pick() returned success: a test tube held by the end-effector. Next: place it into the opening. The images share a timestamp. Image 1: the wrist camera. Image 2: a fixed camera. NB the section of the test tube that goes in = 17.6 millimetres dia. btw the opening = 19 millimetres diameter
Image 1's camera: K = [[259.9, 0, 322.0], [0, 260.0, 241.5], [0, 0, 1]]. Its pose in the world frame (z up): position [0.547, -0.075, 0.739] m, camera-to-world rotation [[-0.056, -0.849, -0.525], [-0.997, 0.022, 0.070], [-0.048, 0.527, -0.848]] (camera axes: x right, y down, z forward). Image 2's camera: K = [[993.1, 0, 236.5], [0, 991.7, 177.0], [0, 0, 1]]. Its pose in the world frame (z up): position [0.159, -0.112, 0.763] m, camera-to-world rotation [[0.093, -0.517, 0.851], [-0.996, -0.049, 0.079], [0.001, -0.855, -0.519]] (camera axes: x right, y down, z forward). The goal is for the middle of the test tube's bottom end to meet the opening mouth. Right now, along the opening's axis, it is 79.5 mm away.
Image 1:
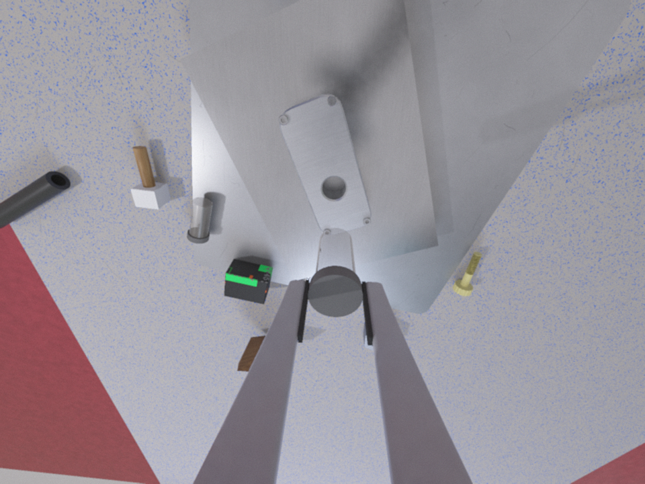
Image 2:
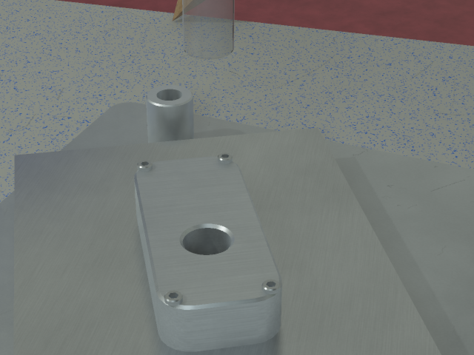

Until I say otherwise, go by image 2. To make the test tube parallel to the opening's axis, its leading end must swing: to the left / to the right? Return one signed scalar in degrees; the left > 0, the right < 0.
0

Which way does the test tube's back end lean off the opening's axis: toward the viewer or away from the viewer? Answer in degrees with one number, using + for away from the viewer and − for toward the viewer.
+3
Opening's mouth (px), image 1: (334, 188)
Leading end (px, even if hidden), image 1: (335, 241)
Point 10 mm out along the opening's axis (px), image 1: (333, 193)
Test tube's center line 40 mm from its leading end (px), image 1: (335, 291)
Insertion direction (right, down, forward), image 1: [0.05, -0.53, 0.85]
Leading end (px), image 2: (208, 51)
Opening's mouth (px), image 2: (207, 239)
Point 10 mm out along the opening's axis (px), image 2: (206, 217)
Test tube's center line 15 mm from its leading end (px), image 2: (208, 9)
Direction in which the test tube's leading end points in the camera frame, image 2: [-0.01, 0.88, 0.48]
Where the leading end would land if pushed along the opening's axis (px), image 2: (211, 239)
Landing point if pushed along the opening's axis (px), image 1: (336, 188)
